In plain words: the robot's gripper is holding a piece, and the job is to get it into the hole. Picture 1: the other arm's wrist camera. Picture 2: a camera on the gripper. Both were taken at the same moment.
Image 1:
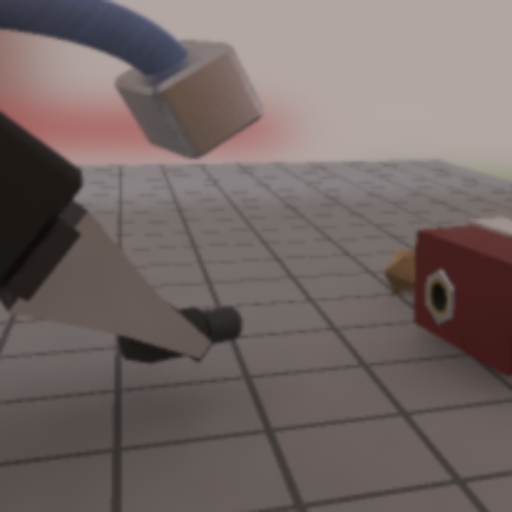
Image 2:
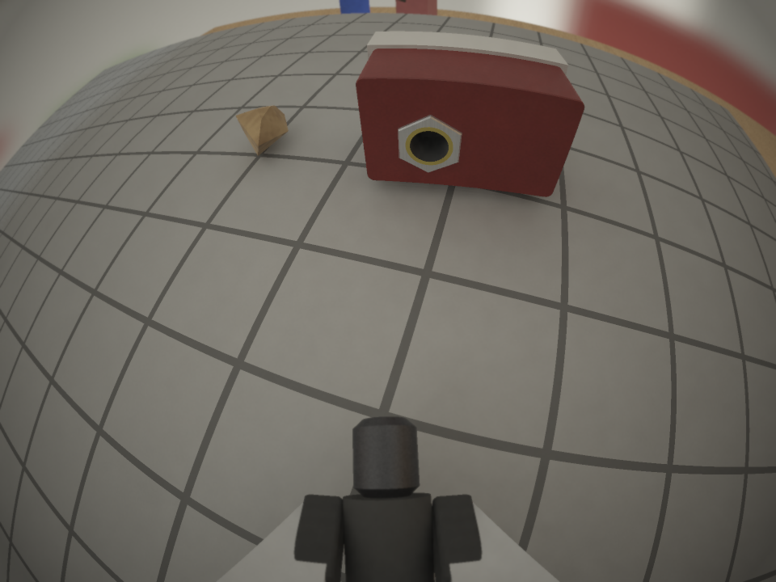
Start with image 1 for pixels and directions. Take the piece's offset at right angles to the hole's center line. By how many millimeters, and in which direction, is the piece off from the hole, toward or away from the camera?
2 mm away from the camera
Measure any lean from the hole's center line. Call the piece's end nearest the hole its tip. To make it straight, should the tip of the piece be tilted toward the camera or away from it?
The tip should be tilted 9° toward the camera.
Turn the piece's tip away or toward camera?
toward
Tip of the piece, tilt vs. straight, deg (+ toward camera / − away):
-9°
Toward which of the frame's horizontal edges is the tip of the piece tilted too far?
Toward the top edge
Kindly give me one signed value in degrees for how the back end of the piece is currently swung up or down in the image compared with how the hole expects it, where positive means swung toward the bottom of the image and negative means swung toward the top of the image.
+3°
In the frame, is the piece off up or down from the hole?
up
